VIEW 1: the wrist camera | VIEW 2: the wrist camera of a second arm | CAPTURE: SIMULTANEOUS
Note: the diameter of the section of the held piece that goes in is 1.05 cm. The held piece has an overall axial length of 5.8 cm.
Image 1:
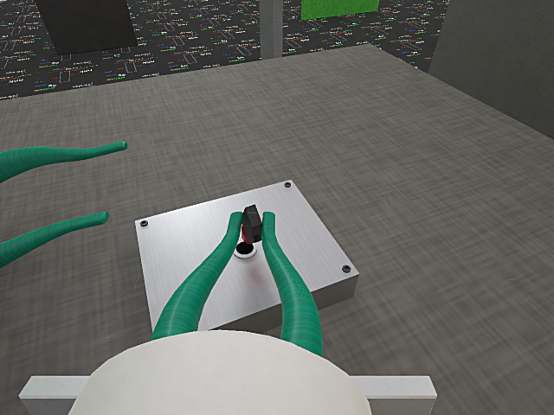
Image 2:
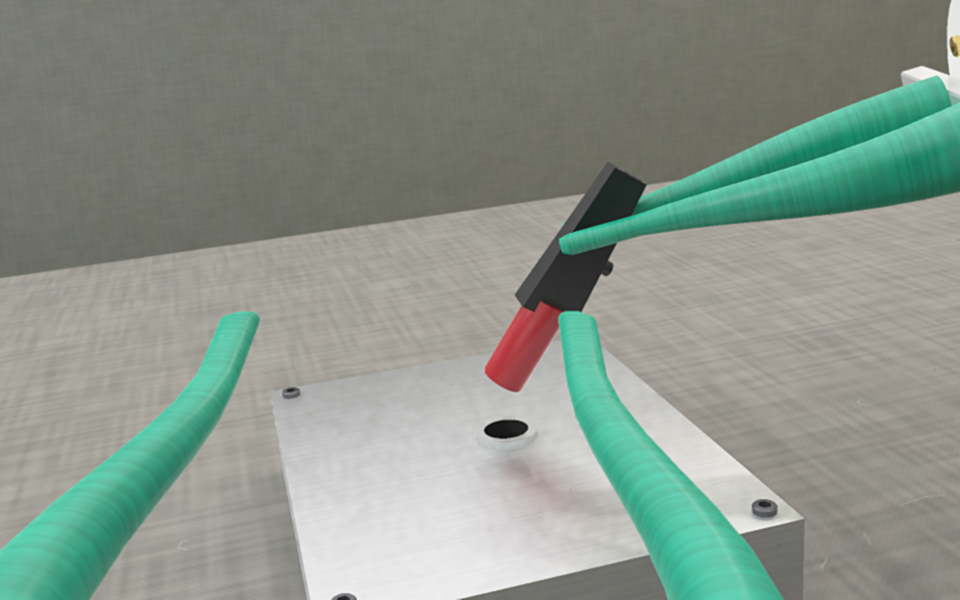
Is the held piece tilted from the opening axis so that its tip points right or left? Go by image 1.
left
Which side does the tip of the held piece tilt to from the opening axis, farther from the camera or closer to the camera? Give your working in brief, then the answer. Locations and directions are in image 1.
If it were straight, the held piece would be seen about 42° from end-on
It's seen about 9° from end-on
Its top leans 42 - 9 = 33° closer to the camera, so its tip points farther from the camera
=> farther
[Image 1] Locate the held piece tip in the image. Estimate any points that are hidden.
(250, 235)
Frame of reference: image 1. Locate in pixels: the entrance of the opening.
(244, 247)
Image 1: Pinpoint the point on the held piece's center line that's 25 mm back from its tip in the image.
(251, 228)
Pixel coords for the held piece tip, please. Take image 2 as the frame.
(502, 380)
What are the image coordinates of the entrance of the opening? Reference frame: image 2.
(506, 428)
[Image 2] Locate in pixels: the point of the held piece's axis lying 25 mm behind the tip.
(554, 293)
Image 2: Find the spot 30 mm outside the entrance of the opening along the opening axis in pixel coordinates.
(496, 311)
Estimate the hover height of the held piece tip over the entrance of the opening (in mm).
11.0
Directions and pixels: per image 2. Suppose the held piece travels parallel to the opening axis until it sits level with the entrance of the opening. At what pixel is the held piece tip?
(505, 422)
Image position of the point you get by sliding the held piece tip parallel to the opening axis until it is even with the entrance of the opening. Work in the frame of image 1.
(251, 247)
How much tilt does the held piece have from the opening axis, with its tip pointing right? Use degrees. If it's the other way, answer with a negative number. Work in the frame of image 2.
-34
